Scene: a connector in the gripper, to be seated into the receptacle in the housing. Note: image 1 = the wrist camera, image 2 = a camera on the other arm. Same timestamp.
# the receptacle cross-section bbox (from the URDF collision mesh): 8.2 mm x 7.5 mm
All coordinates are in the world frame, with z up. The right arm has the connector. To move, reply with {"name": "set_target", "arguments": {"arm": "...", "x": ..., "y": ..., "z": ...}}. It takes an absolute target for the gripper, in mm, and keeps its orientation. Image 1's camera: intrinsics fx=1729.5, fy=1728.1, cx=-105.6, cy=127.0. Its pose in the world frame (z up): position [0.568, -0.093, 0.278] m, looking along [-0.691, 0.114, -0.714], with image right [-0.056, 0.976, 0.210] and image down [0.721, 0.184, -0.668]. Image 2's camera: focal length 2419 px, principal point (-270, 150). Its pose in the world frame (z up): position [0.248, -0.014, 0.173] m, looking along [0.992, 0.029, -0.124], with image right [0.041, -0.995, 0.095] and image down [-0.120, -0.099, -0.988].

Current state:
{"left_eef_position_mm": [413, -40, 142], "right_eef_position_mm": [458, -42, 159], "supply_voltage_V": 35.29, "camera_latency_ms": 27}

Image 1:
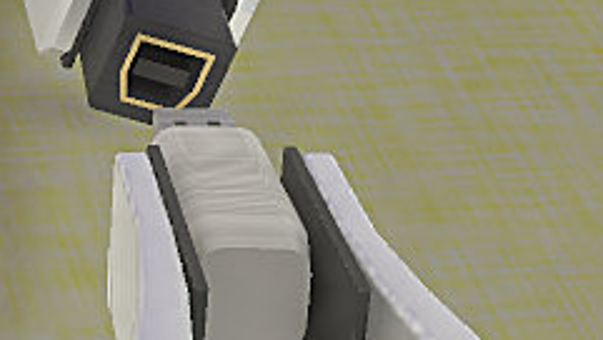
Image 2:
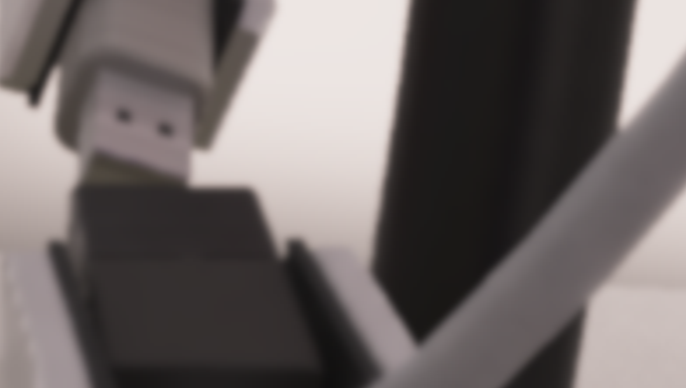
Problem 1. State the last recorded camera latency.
27 ms

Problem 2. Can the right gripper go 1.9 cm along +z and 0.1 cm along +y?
{"name": "set_target", "arguments": {"arm": "right", "x": 458, "y": -41, "z": 178}}
